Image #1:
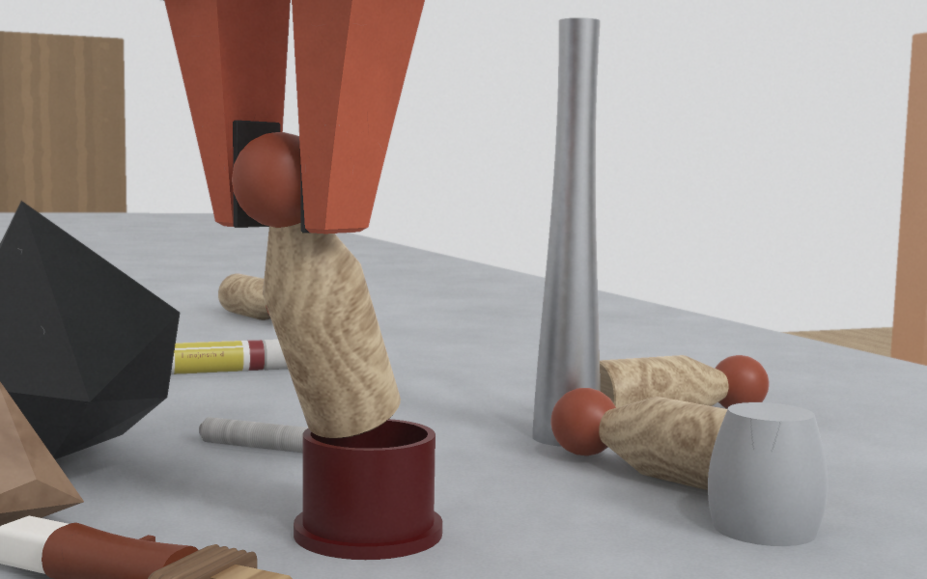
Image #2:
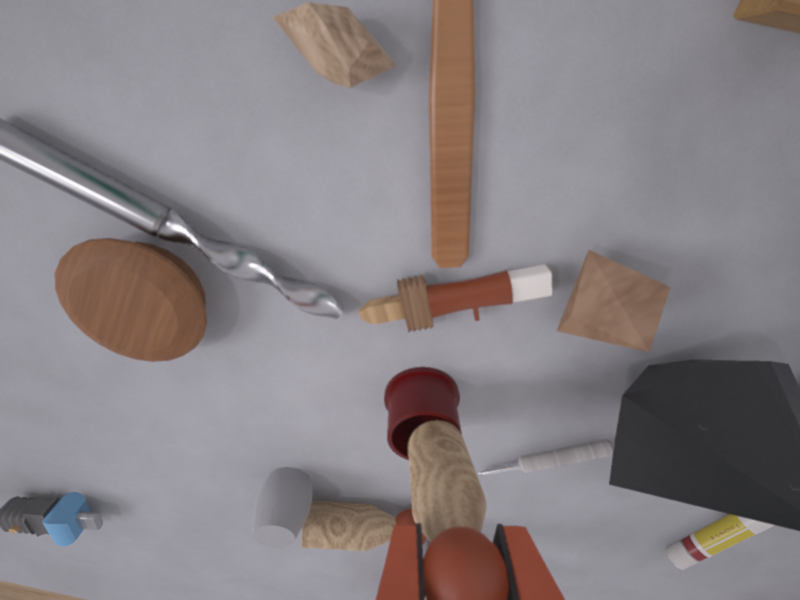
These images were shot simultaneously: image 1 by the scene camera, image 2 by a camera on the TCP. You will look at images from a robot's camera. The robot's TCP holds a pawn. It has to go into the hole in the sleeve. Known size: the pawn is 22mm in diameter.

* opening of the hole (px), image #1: x=369, y=433
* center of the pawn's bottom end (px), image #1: x=354, y=412
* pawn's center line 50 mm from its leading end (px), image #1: x=290, y=212
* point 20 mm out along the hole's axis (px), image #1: x=370, y=346
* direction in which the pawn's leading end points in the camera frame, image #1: [0.23, 0.88, 0.41]
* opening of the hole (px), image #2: x=424, y=438
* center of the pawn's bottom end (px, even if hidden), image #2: x=436, y=447
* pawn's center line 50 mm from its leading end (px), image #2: x=458, y=551
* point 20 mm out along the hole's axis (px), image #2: x=427, y=485
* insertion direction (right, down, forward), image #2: [0.00, -0.50, 0.87]
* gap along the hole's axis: 4 mm
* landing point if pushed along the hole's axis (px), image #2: x=435, y=437
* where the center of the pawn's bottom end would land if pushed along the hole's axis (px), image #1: x=354, y=430
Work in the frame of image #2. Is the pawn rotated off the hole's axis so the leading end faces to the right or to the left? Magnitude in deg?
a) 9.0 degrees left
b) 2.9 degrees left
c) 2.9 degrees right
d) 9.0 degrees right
b
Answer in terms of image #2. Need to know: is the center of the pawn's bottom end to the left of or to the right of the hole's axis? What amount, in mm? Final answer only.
right, 4 mm
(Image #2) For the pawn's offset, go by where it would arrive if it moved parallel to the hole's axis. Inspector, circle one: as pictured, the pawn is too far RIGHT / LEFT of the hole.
Right
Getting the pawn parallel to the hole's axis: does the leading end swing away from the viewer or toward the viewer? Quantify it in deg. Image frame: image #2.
toward, 22.8 degrees
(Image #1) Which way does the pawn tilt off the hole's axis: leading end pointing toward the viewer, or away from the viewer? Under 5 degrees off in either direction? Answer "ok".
away
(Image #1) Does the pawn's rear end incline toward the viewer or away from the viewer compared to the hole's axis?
toward
